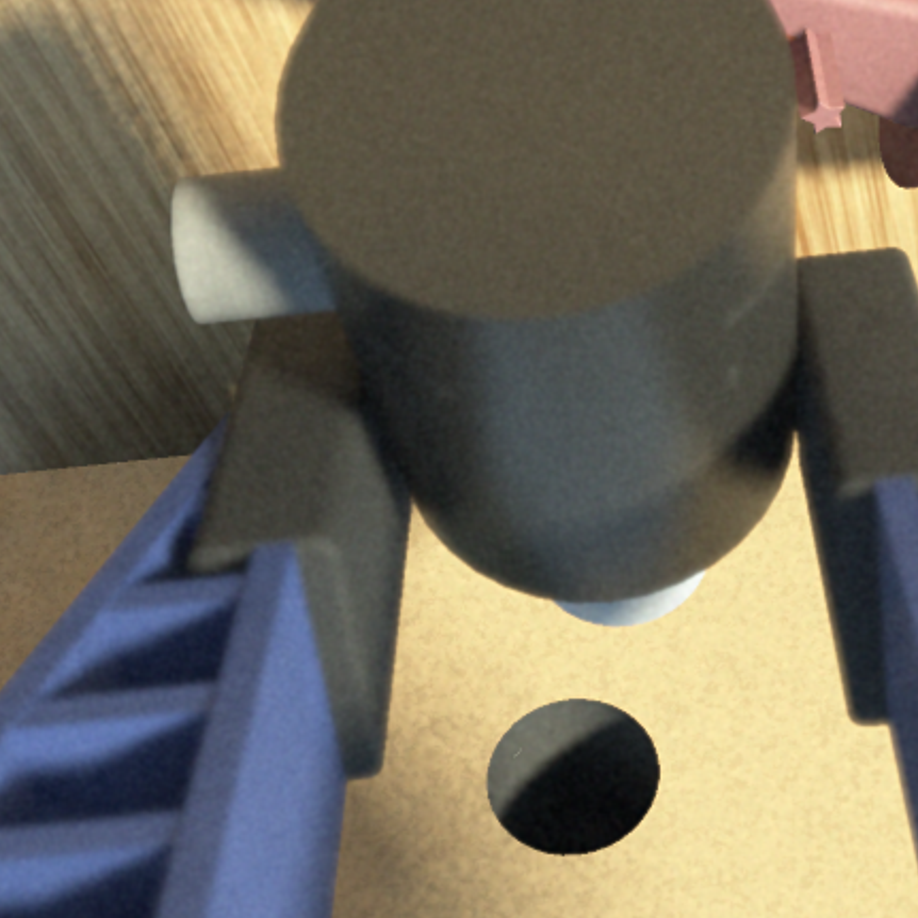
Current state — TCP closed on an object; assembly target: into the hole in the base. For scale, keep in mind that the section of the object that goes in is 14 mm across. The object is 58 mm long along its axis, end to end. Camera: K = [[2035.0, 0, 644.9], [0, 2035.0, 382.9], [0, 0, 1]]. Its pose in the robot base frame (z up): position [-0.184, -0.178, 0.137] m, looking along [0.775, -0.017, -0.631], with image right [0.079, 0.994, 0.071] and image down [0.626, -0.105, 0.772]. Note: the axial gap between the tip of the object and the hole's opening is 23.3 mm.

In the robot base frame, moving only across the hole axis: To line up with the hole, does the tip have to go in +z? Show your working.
Move right ≈ -7.1 mm, along [0.00, 0.99, -0.10]
Move away from the camera ≈ -5.8 mm, along [0.00, -0.10, -0.99]
z: -7.1 × -0.1 + -5.8 × -0.99 = 6.5 mm
Answer: yes
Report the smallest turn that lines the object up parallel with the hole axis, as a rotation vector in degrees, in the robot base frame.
[0, -11, 0]
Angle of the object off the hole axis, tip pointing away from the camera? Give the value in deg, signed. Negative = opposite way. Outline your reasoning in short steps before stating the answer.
If it were straight, the object would be seen about 35° from end-on
It's seen about 24° from end-on
Its back end leans 35 - 24 = 11° towards the camera, so its tip points away from the camera
Answer: 11
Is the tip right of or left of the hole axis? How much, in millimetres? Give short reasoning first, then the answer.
Tip at x=620, y=544, hole at x=573, y=775
Gap along the axis ≈ 23.3 mm
Pushed straight in, it lands at x=645, y=699
Its miss has a component of 85.0 px right
Scale that way ≈ 11.89 px/mm
Offset = 85.0 / 11.89 = 7.1 mm
Answer: right, 7.1 mm
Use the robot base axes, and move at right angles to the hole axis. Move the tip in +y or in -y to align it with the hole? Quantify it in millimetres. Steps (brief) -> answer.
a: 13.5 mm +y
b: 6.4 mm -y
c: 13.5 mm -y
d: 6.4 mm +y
Move right ≈ -7.1 mm, along [0.00, 0.99, -0.10]
Move away from the camera ≈ -5.8 mm, along [0.00, -0.10, -0.99]
y: -7.1 × 0.99 + -5.8 × -0.1 = -6.4 mm
Answer: b
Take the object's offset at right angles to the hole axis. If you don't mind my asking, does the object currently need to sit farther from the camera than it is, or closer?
closer
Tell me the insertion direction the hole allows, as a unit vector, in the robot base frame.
[1.00, 0.00, 0.00]
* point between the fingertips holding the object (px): x=593, y=389
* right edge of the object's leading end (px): x=705, y=527
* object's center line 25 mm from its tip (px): x=590, y=390
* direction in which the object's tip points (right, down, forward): [0.07, 0.47, 0.88]
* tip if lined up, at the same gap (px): x=539, y=625
